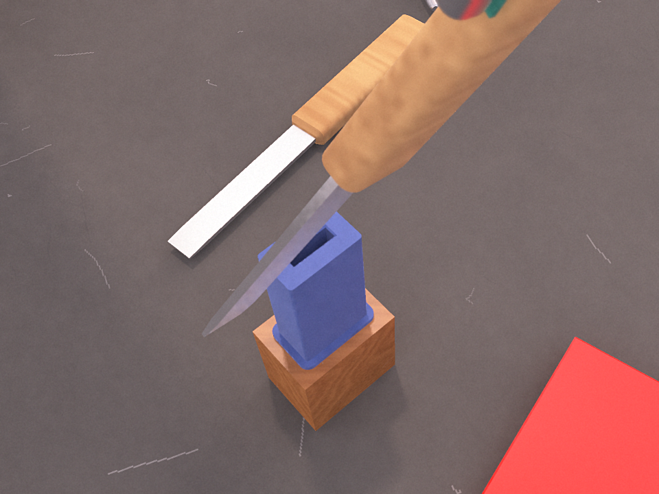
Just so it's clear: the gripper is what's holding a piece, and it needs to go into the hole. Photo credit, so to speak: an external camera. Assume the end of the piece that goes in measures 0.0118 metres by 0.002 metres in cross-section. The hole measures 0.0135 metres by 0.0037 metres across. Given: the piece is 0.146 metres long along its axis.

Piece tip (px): (221,323)
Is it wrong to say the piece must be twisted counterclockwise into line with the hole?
Yes
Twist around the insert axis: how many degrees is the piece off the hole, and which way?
2°, counterclockwise
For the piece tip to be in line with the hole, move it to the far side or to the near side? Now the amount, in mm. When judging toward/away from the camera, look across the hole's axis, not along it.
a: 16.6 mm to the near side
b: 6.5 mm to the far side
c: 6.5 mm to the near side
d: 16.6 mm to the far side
d
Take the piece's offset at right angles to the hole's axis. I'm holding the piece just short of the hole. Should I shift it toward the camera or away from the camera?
I should shift it away from the camera.
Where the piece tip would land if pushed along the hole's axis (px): (224,330)
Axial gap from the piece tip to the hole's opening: 3.9 mm
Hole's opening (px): (309,246)
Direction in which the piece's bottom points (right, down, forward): [-0.44, 0.46, 0.77]
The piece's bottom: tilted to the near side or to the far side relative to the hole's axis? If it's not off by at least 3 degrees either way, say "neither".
Far side
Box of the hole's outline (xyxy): [284, 226, 334, 266]
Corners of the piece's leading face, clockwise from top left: (201,333), (238,310), (241,313), (204,337)
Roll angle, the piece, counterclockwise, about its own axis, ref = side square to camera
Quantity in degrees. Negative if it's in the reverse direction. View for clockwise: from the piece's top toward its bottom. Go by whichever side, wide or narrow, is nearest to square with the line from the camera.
-15
